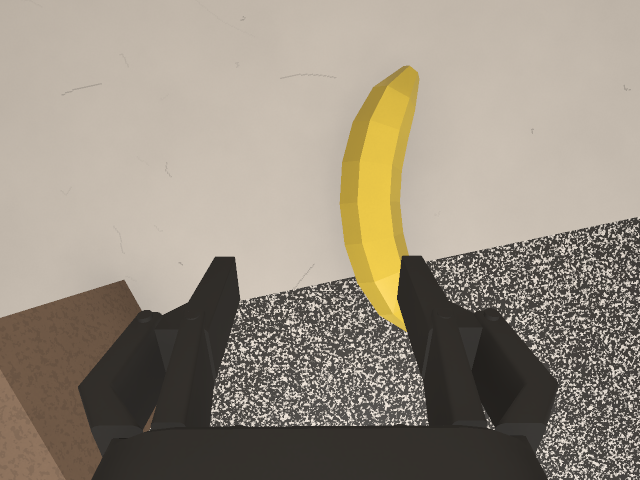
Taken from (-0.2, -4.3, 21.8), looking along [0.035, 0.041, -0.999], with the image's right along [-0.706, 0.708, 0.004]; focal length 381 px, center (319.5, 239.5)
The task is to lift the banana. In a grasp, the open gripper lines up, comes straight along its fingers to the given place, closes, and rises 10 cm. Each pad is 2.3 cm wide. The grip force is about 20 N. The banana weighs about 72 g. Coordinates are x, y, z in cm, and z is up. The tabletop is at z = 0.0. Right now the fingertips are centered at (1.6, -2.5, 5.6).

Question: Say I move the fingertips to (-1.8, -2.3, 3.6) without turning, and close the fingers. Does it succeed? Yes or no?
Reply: No

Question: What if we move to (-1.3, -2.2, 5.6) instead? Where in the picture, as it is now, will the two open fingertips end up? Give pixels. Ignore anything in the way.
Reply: (290, 236) and (452, 235)

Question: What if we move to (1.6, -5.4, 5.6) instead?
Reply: (188, 231) and (351, 230)

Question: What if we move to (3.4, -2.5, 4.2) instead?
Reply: (217, 301) and (365, 300)

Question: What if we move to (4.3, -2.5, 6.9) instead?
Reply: (183, 332) and (356, 331)

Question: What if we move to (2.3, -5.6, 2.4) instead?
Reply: (198, 236) and (333, 235)

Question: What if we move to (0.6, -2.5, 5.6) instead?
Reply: (253, 263) and (415, 262)

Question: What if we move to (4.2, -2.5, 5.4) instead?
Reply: (197, 320) and (355, 319)
